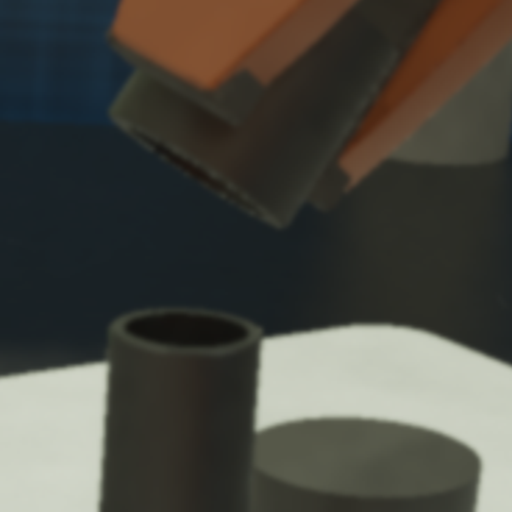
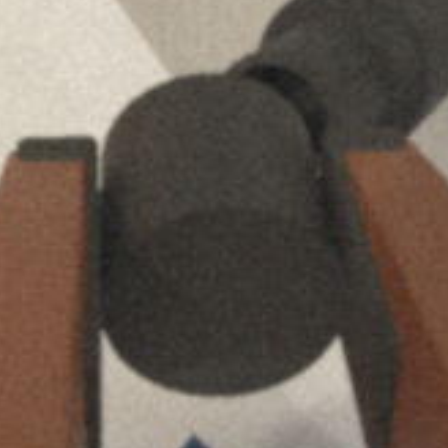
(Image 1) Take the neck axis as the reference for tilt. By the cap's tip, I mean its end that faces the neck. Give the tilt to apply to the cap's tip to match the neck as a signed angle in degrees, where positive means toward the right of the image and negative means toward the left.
+29°
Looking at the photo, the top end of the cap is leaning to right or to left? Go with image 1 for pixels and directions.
right
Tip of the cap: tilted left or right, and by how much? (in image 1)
Left by 29°
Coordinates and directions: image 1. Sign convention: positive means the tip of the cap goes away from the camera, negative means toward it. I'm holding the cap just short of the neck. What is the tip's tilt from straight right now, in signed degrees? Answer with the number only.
-17
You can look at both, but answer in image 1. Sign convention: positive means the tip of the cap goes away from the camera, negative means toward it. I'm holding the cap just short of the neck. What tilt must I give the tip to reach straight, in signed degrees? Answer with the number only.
17
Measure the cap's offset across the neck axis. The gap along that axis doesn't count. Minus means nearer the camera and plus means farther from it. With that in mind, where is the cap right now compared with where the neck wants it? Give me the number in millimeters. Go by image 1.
-1.0 mm
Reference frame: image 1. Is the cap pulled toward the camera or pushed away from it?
pulled
